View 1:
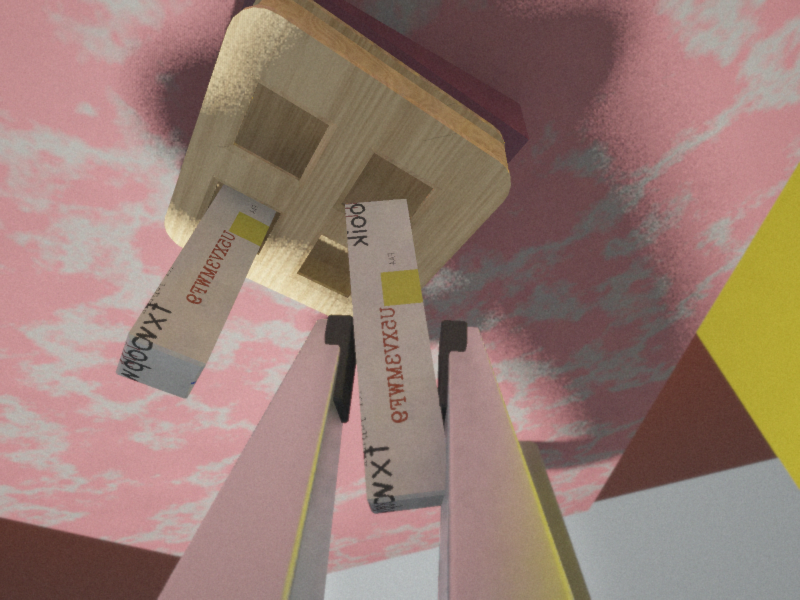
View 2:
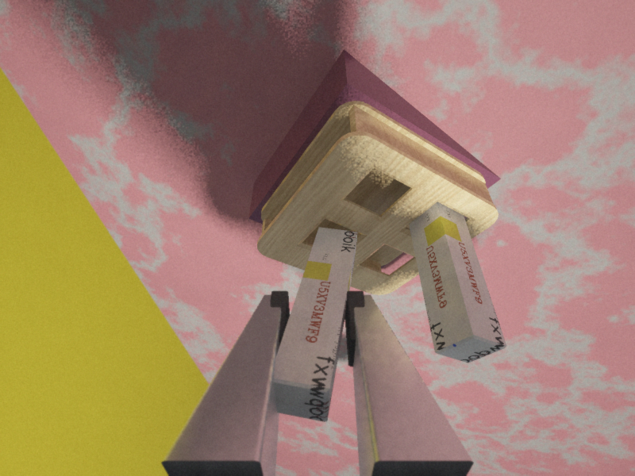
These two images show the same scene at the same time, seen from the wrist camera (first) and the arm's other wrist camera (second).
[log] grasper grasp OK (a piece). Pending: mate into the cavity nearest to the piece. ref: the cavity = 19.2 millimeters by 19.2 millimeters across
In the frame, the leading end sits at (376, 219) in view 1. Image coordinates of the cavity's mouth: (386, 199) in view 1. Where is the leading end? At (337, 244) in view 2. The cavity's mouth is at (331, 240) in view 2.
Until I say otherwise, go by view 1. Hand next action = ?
Swing the piece's back end 13.1 deg left and 12.9 deg closer to the camera, pivoting on its leading end. Turn it 32.2 deg clockwise, as seen from its back end. Shift the piece 1.6 mm right and 4.0 mm closer to the camera. Then push it straight in.
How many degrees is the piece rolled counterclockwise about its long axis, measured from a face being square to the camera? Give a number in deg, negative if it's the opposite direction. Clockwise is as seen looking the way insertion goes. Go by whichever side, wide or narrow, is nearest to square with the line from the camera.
-2.1
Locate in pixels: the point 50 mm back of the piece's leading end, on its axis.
(396, 390)
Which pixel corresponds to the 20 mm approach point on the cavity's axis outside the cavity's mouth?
(378, 242)
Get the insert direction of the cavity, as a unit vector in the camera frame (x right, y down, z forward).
[0.07, -0.70, 0.72]
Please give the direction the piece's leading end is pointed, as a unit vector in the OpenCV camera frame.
[-0.11, -0.85, 0.51]
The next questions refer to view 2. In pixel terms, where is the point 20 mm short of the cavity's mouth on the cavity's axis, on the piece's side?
(332, 278)
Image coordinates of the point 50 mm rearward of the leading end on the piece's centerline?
(315, 334)
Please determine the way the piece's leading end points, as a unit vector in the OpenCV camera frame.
[0.18, -0.57, 0.80]
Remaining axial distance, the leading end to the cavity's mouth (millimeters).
4.9 mm
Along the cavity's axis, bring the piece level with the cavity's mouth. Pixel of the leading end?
(336, 235)
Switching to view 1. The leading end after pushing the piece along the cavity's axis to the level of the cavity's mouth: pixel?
(378, 209)
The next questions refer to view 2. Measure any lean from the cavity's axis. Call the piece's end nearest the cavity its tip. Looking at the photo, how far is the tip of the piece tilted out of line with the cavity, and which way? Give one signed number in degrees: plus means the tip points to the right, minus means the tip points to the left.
9.7°
